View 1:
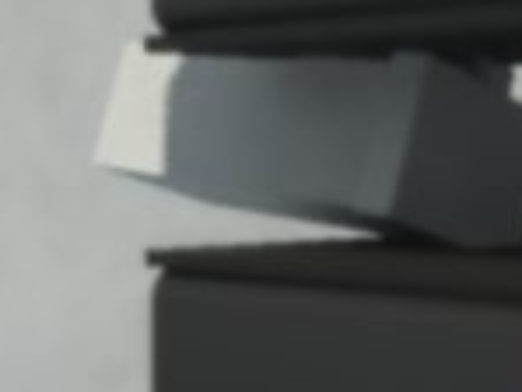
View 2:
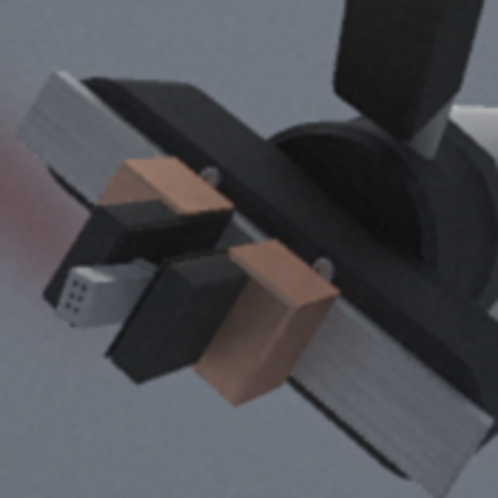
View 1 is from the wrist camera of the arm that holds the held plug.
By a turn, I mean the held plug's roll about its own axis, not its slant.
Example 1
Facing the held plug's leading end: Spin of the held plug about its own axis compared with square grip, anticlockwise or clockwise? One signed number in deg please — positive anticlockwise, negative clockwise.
16

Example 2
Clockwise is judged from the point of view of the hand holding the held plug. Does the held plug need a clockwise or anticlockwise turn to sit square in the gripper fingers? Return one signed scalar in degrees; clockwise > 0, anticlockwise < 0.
-16

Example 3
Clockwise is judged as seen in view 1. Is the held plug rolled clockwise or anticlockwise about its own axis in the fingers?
Clockwise

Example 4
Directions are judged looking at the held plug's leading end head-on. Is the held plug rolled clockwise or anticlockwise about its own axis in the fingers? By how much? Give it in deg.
16° anticlockwise
